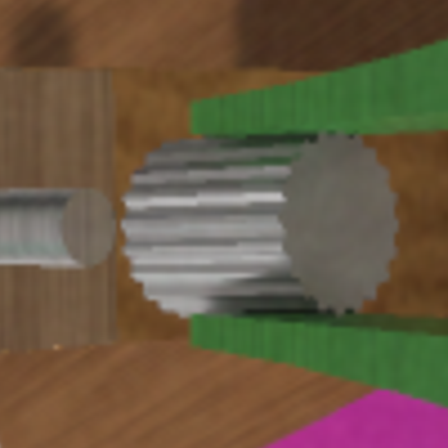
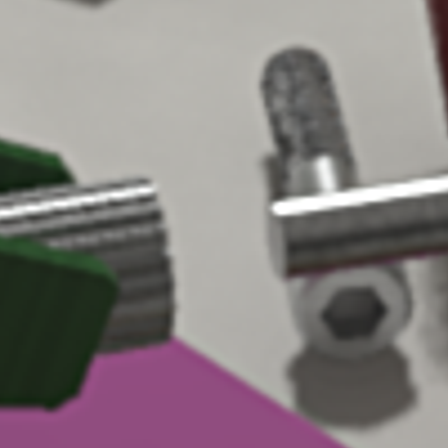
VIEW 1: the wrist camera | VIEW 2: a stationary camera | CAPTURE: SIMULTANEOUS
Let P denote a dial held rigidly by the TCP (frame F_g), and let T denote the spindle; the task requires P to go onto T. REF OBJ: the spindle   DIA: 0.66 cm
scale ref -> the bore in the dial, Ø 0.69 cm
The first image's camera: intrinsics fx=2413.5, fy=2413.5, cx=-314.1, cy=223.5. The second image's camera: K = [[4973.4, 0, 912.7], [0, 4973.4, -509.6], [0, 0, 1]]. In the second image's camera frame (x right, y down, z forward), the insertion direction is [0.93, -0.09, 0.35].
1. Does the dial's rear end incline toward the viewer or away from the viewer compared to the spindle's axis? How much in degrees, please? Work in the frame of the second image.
1° toward
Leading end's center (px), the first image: (181, 227)
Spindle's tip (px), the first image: (88, 227)
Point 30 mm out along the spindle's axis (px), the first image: (385, 227)
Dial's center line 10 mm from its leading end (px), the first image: (280, 223)
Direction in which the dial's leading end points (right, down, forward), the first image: [-0.60, 0.03, 0.80]
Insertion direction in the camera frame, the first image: [-0.60, 0.00, 0.80]
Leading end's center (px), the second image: (154, 259)
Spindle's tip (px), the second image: (275, 241)
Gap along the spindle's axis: 10.2 mm
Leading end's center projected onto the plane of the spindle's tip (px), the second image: (275, 241)
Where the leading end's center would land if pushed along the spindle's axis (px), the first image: (88, 227)

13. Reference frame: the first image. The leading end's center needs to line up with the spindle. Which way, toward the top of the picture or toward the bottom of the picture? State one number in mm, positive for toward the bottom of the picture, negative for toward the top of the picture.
0.0
